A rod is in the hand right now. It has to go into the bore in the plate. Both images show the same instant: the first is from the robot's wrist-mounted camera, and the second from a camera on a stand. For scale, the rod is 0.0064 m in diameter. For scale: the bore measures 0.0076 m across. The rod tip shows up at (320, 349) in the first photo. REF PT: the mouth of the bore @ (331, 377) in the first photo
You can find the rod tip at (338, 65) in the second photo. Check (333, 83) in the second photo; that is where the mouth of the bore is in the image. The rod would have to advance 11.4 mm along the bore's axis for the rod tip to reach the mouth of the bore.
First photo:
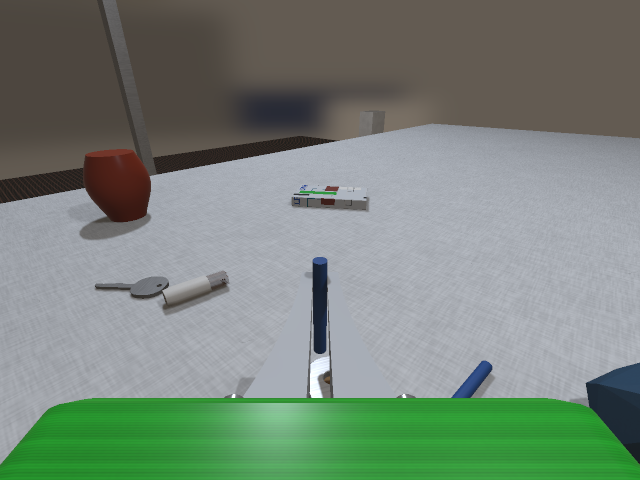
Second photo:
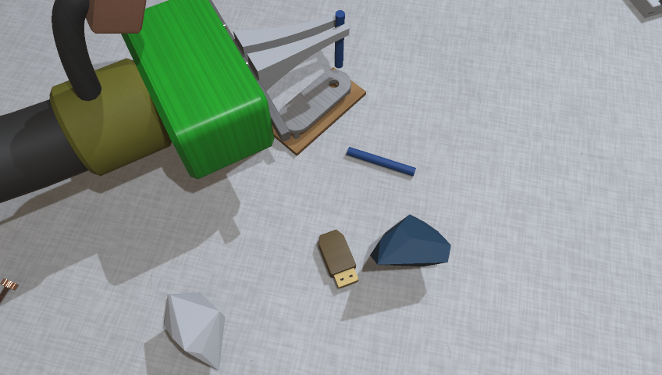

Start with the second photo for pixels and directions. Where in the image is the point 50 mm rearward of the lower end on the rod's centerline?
(340, 14)
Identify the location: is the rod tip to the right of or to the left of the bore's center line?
Right
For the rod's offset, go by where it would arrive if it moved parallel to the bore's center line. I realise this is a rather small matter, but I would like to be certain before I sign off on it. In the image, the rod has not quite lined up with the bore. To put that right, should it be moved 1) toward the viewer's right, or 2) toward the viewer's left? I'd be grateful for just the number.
2
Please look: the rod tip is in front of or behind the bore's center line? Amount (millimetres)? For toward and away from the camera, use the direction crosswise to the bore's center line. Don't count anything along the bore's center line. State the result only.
Behind, 8.3 mm
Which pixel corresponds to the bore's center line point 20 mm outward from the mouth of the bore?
(334, 66)
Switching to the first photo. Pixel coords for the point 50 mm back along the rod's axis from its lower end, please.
(320, 262)
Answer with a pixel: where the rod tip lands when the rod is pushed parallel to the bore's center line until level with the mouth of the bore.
(320, 365)
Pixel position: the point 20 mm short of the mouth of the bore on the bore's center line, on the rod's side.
(331, 347)
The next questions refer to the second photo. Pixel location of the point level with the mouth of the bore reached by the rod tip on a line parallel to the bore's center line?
(338, 74)
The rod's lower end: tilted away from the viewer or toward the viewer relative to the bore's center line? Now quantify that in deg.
0 degrees
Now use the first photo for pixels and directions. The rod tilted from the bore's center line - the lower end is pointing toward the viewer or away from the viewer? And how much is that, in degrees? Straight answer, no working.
0 degrees
